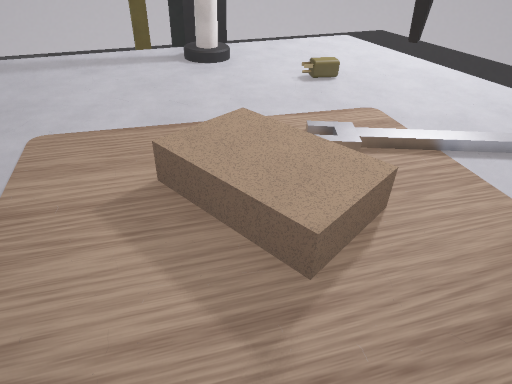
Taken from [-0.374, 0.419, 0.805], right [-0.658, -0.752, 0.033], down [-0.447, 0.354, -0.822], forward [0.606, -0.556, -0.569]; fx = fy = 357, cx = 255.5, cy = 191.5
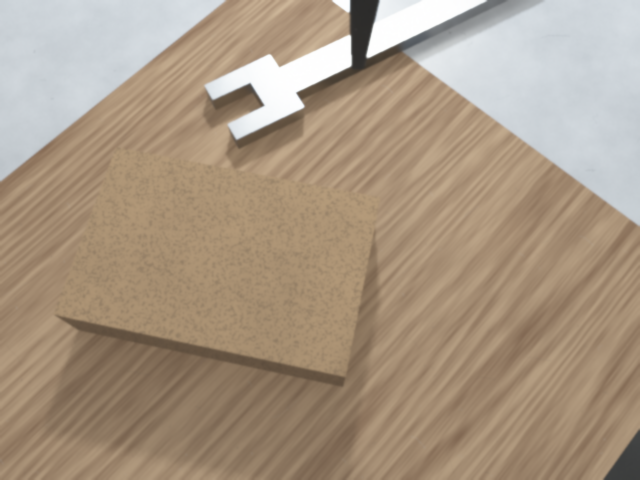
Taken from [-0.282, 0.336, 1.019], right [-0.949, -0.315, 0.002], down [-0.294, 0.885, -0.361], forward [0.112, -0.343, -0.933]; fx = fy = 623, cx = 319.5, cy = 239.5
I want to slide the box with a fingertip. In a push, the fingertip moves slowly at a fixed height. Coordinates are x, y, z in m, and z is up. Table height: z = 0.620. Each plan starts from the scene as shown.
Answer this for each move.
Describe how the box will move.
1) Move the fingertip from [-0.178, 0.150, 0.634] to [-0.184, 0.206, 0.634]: It slides along with almost no turn.
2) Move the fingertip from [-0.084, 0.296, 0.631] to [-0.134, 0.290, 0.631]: It slides, and turns counterclockwise by about 10° (seen from above).
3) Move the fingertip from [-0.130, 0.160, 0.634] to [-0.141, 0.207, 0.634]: It slides, and turns counterclockwise by about 15° (seen from above).
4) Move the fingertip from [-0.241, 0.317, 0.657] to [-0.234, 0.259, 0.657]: It slides, and turns counterclockwise by about 10° (seen from above).
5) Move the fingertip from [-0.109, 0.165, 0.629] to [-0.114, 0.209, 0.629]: It slides, and turns counterclockwise by about 15° (seen from above).
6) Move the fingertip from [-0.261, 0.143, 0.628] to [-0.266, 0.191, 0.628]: It slides, and turns clockwise by about 15° (seen from above).
